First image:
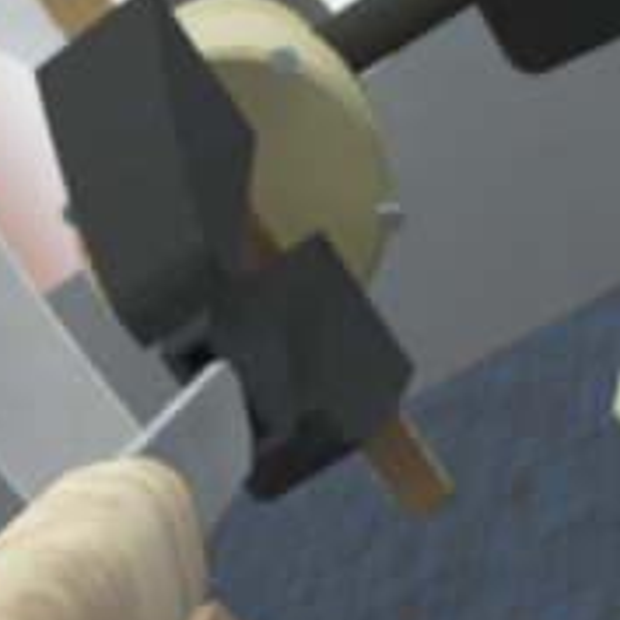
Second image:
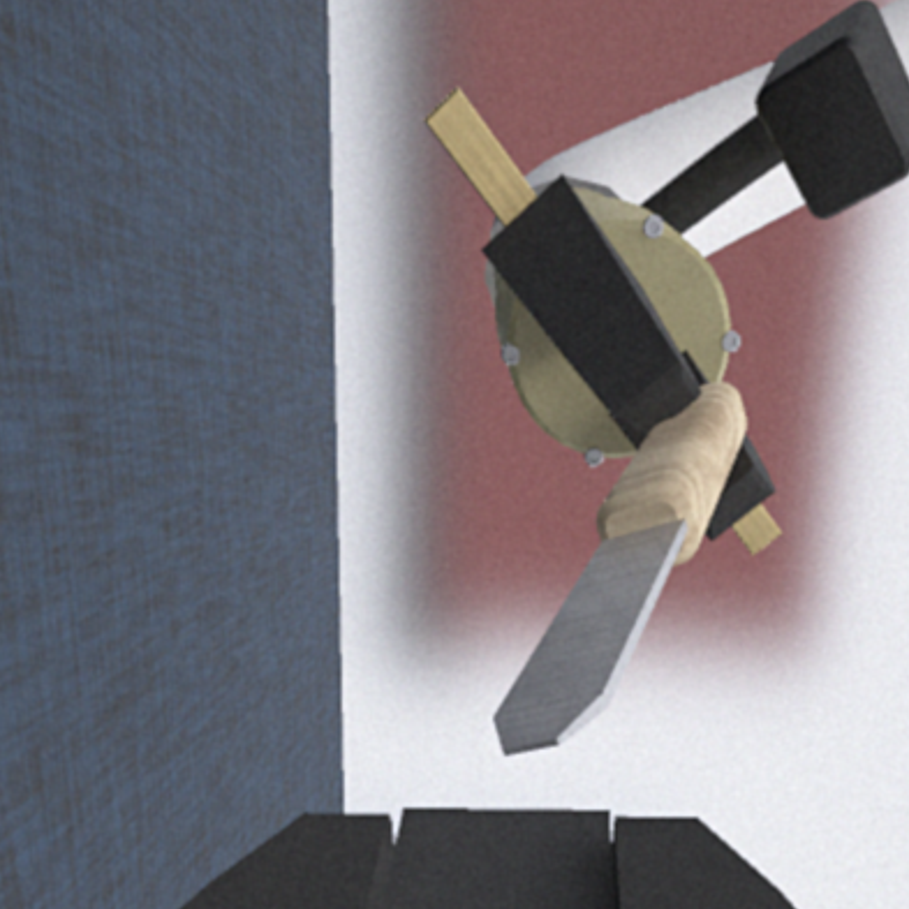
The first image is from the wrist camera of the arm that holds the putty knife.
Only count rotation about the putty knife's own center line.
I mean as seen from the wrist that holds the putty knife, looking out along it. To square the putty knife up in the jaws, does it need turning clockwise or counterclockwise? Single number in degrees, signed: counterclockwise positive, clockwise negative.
-17
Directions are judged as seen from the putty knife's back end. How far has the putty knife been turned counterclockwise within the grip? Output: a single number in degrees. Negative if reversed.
+17
